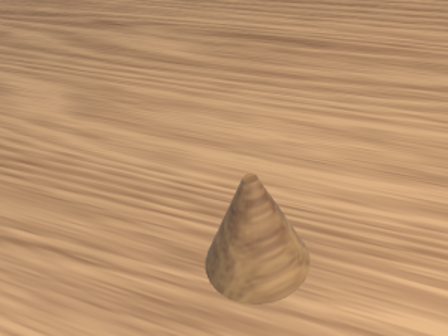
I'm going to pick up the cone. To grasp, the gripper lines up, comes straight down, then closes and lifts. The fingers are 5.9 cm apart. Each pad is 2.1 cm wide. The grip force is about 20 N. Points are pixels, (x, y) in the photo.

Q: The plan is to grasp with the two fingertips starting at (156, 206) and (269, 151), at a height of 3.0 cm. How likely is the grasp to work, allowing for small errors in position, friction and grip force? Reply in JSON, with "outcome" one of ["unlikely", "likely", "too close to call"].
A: {"outcome": "unlikely"}
